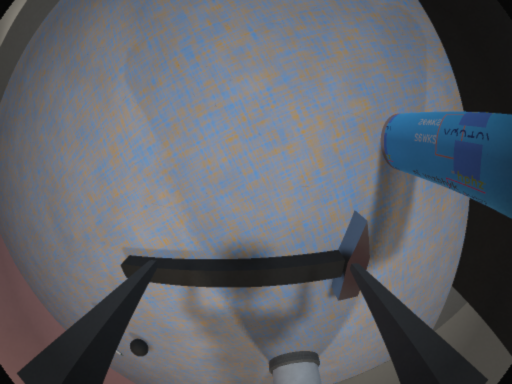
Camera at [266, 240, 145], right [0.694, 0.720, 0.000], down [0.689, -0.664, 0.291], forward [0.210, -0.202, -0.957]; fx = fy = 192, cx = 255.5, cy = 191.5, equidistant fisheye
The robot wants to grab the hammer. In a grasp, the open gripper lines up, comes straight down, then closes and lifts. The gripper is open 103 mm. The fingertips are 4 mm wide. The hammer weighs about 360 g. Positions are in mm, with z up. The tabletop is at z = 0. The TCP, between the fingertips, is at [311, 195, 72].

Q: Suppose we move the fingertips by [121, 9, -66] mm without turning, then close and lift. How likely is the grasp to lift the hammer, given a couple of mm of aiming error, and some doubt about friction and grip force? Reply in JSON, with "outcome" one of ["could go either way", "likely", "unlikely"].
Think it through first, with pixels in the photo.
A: Open fingertips: [293, 287] and [378, 276]
Their height above the table: 6 mm
Way in: clear.
The fingers overlap it by 17 mm from their tips.
Width at the pads: 23 mm
Once gripped, the pads press on it head-on.
Weight: about 360 g
Center of mass: [335, 267], 32 mm horizontally from the middle of where it's gripped
The pads can hold that.
Answer: {"outcome": "likely"}

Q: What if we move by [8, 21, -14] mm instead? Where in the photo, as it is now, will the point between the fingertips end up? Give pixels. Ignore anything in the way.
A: [293, 241]

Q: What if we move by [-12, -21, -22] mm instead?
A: [215, 254]
